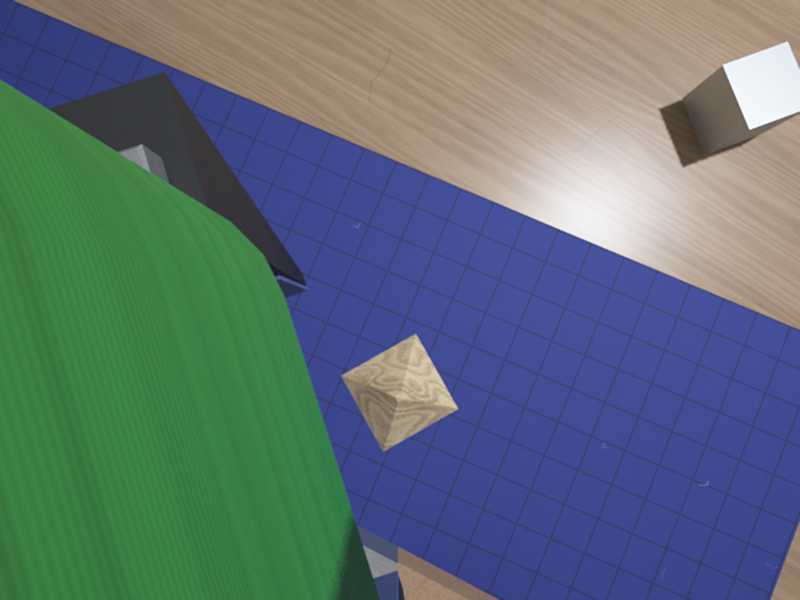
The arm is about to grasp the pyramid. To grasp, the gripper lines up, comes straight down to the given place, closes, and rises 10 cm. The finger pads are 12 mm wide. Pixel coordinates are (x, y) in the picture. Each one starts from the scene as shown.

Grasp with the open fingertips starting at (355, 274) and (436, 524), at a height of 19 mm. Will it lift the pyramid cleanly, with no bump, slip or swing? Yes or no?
No

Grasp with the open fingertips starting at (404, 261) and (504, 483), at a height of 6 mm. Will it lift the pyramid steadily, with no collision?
No
